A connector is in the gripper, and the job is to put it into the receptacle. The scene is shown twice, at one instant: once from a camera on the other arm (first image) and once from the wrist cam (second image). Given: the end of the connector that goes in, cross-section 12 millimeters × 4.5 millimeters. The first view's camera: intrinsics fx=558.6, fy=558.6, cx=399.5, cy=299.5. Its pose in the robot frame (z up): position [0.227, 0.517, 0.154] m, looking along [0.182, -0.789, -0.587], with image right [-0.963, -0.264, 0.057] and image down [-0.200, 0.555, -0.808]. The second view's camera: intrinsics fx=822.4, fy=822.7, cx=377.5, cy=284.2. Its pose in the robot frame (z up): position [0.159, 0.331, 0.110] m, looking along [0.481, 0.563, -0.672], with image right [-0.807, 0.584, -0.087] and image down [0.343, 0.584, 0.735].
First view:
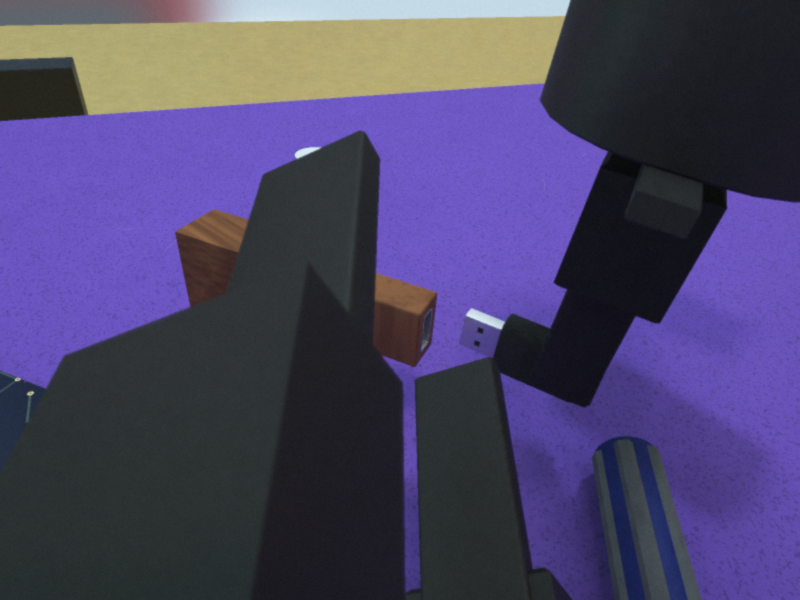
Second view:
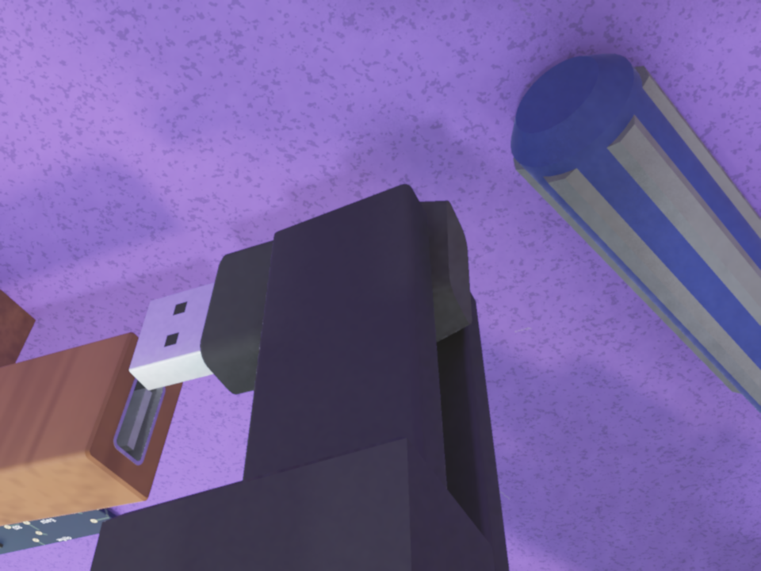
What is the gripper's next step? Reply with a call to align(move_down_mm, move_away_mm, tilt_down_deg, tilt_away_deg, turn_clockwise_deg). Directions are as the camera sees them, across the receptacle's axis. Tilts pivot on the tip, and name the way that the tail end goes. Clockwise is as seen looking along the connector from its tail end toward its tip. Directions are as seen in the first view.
align(5.0, -9.5, -4, 0, 0)
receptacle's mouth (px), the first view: [426, 330]
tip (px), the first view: [464, 326]
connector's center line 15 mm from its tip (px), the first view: [509, 344]
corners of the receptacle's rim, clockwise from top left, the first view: [431, 308], [428, 341], [421, 351], [424, 318]
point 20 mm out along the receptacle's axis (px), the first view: [489, 351]
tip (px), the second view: [148, 344]
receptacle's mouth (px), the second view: [140, 413]
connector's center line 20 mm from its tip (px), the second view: [284, 307]
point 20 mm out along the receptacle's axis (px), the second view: [260, 387]
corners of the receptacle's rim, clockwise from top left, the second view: [141, 366], [163, 387], [139, 463], [114, 443]
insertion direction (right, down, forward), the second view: [-0.90, 0.23, 0.37]
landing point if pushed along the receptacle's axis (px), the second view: [97, 358]
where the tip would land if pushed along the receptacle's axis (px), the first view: [438, 317]
